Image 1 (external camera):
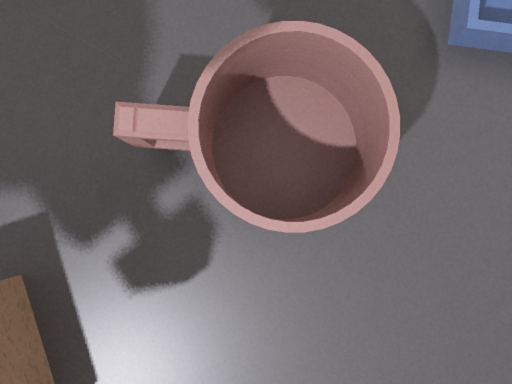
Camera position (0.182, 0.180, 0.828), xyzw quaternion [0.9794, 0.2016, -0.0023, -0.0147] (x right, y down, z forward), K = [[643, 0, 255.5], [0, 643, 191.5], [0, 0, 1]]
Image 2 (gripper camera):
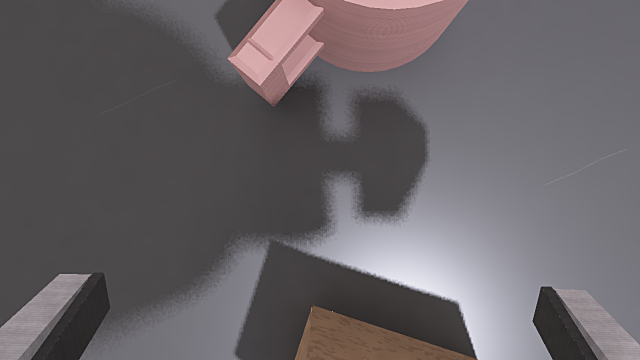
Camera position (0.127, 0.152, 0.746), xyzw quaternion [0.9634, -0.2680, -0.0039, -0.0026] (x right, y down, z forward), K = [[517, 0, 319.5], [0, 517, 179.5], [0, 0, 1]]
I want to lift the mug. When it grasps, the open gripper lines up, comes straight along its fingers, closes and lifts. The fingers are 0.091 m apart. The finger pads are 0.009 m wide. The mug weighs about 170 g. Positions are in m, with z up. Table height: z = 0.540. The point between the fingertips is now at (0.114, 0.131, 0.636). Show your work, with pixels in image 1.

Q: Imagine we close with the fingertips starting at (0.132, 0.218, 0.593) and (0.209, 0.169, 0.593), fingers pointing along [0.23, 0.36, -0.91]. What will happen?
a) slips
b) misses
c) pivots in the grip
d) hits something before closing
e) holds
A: Open fingertips: (172, 61) and (310, 266)
Their height above the table: 0.053 m
Way in: clear.
The fingers overlap it by 0.026 m from their tips.
Width at the pads: 0.059 m
Once gripped, the pads press on it about 30° from head-on.
Weight: about 170 g
Center of mass: (272, 139)
The pads can hold that.
Answer: e
